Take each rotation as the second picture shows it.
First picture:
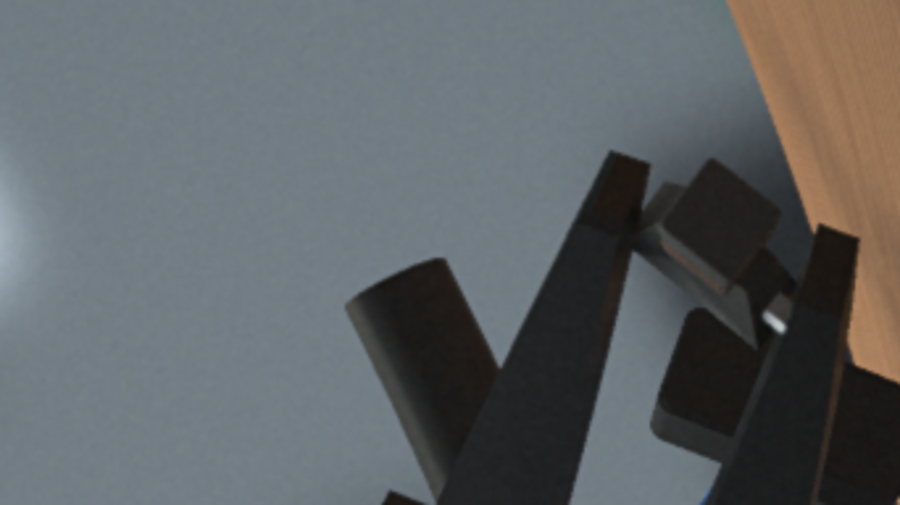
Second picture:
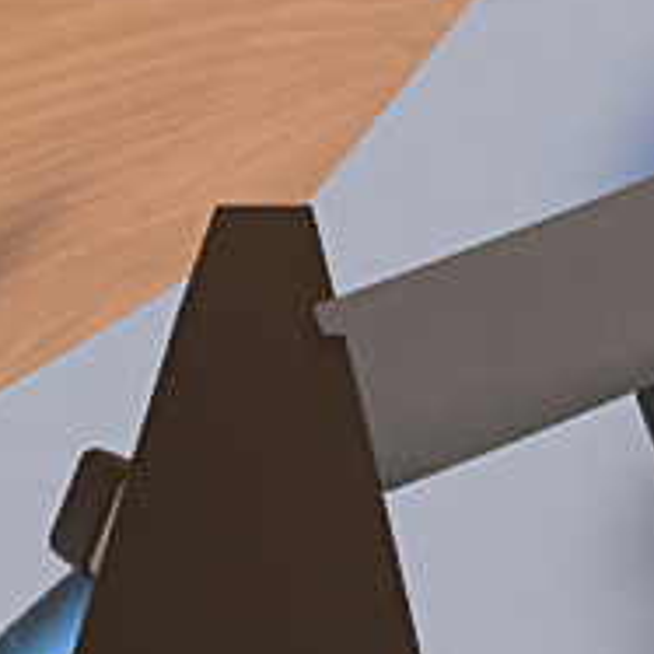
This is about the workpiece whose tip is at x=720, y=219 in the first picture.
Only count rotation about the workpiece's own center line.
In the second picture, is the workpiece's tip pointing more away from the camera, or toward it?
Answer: away

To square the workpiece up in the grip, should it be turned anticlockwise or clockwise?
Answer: clockwise
